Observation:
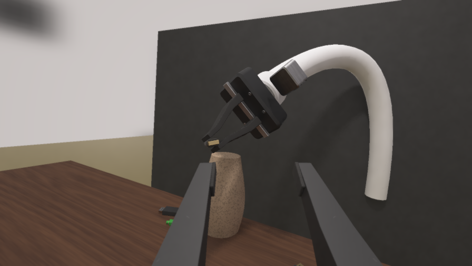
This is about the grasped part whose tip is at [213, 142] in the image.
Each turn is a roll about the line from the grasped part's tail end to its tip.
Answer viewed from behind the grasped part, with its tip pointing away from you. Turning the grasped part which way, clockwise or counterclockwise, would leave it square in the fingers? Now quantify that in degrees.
Clockwise, 30 degrees
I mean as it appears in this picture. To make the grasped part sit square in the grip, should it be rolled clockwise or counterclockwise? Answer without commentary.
Counterclockwise
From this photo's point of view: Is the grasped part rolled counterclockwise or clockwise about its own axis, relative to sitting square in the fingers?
Clockwise
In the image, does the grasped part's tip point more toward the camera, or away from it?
Toward
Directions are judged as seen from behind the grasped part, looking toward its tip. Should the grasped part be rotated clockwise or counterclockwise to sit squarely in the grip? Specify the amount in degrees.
Clockwise, 30 degrees
